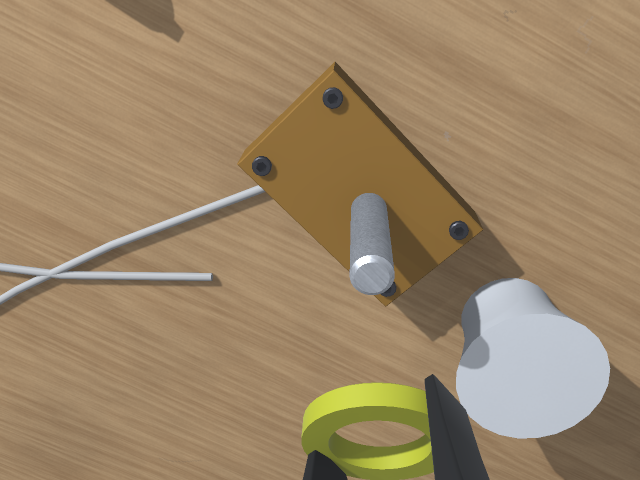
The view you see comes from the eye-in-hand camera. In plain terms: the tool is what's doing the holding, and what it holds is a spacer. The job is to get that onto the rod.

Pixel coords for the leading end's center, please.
(379, 423)
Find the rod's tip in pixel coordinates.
(372, 277)
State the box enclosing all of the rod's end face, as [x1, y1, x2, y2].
[355, 262, 389, 293]
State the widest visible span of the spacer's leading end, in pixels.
154
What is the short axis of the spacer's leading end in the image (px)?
76
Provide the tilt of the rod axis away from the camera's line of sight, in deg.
27
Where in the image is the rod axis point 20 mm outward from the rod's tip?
(374, 320)
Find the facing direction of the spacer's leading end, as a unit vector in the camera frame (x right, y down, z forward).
[0.06, -0.72, 0.69]
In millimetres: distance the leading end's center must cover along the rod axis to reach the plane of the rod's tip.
42 mm
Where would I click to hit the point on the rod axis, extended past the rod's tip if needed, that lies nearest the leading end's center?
(377, 384)
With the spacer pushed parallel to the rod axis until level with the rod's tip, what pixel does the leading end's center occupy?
(374, 309)
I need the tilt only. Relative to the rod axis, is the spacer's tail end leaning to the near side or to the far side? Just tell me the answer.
far side
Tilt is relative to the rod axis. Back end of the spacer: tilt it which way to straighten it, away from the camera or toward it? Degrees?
Toward the camera, 22°
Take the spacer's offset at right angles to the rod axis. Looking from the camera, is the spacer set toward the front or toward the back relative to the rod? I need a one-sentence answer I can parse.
It is set toward the back.
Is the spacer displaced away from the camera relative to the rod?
Yes
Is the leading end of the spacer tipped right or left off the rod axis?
right
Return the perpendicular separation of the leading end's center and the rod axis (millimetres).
9
